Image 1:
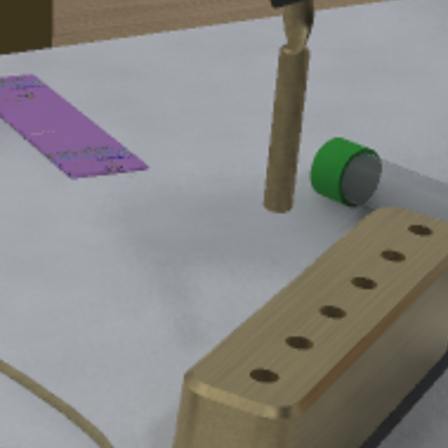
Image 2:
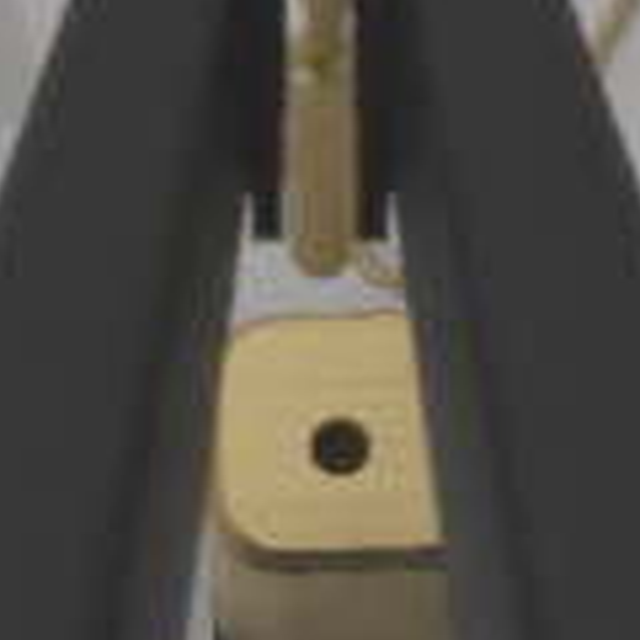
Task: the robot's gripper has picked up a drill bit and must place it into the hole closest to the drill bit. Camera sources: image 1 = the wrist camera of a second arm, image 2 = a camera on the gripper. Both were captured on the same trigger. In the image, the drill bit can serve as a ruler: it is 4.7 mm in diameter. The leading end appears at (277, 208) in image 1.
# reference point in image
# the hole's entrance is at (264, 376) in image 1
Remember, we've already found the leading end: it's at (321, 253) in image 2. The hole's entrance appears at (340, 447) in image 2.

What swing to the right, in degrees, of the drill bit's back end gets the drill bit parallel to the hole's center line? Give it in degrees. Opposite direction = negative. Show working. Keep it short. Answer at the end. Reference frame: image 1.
Leading end at (277, 208)
30 mm back along its center line: (298, 22)
If it were straight, that would be at (310, 25)
The difference has a component of 12.6 px to the left
At about 6.62 px/mm, that's 12.6 / 6.62 = 1.9 mm
Its back end leans asin(1.9 / 30) = 4° that way, so its leading end points to the right
So: 4
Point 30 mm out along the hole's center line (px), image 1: (294, 209)
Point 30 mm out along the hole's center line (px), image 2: (342, 282)
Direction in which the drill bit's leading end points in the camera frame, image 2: [0.00, 0.65, 0.76]
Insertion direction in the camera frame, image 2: [0.00, 0.59, 0.81]
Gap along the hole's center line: 29.9 mm
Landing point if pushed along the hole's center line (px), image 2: (321, 419)
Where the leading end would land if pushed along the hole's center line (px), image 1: (248, 374)
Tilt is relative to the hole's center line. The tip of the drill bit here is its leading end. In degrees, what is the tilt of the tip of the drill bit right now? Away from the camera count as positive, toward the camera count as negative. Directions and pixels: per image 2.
-4°
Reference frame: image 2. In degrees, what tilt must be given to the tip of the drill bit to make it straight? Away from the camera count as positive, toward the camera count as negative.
+4°
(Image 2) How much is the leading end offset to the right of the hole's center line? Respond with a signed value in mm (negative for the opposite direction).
-1.5
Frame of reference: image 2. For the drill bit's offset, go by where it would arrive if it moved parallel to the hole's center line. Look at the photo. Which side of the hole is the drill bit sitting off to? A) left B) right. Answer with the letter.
A
